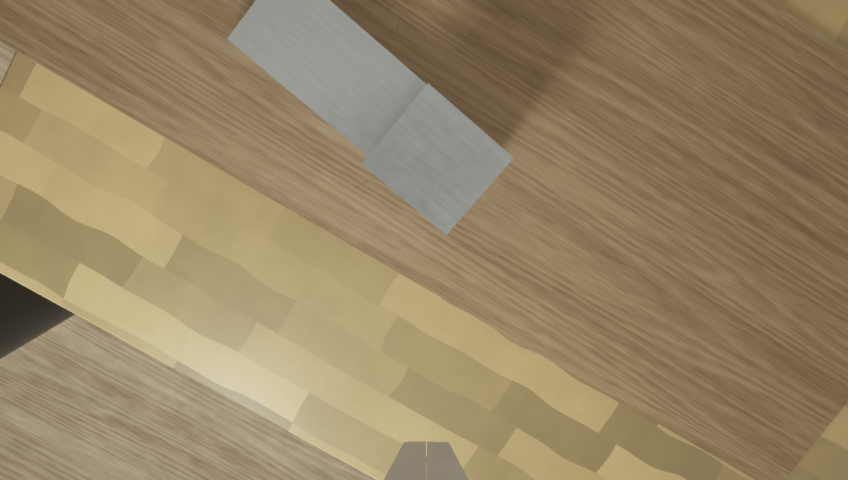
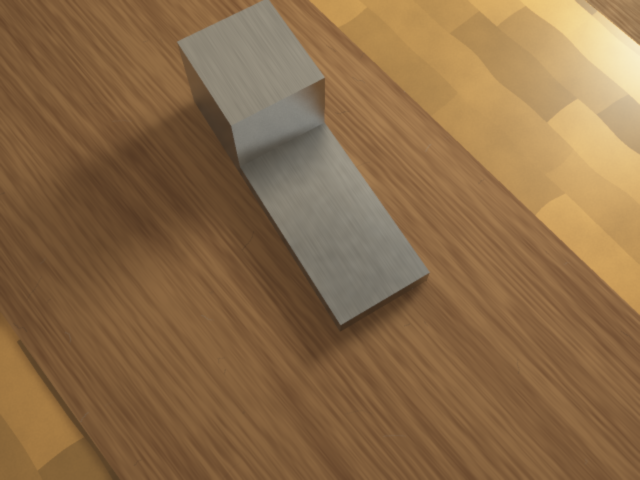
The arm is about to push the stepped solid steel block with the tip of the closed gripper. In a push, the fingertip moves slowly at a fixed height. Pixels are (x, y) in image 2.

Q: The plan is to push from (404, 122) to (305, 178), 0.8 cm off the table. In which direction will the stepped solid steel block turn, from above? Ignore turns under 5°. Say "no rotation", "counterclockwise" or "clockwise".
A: clockwise
